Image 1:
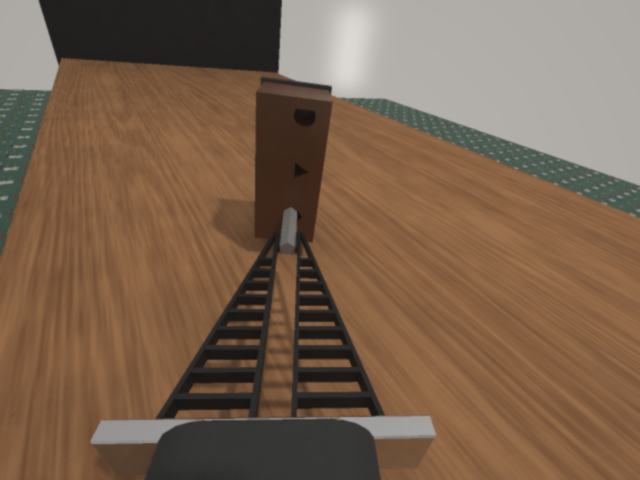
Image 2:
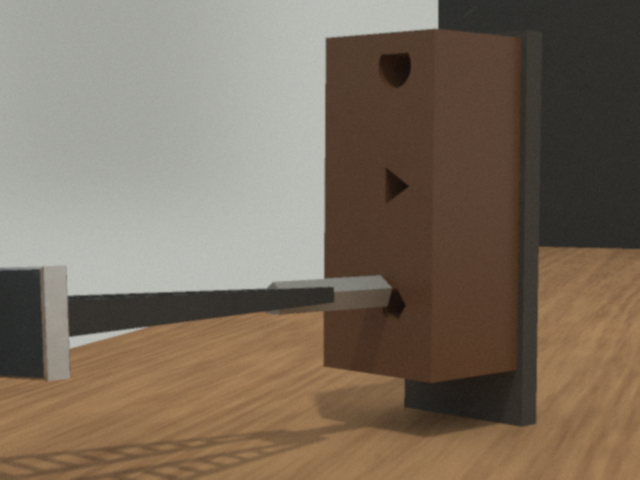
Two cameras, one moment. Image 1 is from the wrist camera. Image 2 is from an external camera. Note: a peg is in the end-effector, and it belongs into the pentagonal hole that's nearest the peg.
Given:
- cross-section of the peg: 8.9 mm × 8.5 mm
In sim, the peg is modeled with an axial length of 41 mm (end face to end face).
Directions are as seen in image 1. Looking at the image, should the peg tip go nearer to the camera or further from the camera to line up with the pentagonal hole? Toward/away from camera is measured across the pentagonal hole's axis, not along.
further

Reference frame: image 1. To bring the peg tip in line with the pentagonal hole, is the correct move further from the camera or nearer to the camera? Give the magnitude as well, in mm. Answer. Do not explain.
further, 3.5 mm

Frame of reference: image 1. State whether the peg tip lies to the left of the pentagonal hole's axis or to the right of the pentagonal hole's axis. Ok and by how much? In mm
left, 3.3 mm

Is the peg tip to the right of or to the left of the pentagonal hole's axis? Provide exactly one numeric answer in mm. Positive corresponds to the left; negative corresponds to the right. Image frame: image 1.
3.3

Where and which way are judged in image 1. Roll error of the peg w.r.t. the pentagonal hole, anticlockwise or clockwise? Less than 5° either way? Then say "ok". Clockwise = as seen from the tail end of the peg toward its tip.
anticlockwise

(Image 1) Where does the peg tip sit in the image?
(290, 213)

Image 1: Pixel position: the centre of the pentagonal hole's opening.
(295, 216)

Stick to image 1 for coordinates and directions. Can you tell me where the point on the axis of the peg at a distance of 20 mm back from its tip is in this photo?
(289, 228)

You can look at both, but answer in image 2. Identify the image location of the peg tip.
(380, 292)

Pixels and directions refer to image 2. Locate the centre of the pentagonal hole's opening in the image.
(392, 304)

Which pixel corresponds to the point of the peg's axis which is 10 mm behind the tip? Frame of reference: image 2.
(355, 293)

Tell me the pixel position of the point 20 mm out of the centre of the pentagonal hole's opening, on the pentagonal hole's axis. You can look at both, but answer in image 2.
(342, 309)

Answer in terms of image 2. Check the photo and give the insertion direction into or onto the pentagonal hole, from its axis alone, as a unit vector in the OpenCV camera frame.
[0.72, -0.03, 0.70]

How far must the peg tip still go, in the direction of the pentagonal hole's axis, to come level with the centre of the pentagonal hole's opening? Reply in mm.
1.4 mm

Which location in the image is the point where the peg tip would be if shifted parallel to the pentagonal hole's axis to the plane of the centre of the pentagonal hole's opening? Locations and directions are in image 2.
(383, 291)

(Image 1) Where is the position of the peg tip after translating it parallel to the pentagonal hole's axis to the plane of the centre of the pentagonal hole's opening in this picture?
(290, 212)

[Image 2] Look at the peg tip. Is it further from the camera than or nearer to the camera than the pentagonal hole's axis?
further

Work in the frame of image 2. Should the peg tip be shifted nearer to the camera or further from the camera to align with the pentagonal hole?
nearer
